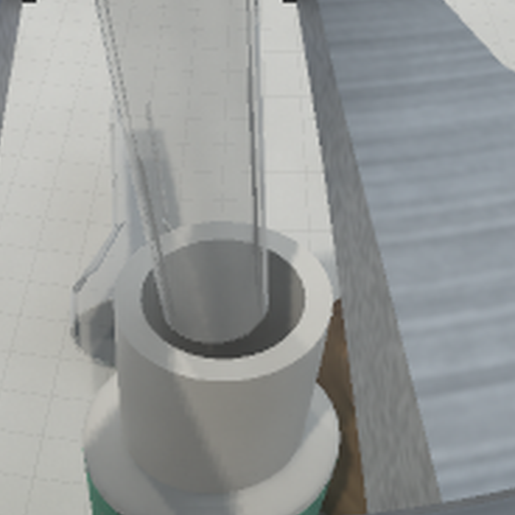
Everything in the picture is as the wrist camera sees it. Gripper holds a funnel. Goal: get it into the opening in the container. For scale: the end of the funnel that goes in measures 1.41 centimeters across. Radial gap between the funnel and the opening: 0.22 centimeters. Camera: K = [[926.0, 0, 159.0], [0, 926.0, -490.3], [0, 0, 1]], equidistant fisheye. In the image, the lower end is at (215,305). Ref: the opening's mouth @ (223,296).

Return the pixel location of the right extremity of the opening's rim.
(305,298)
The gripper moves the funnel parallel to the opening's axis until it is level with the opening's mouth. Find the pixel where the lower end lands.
(214,319)
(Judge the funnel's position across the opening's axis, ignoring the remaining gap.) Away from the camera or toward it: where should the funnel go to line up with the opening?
Away from it
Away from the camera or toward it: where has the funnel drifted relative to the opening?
Toward it
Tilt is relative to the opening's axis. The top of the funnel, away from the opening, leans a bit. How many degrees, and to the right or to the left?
6° to the left
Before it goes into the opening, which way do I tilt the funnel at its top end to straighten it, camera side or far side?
Camera side
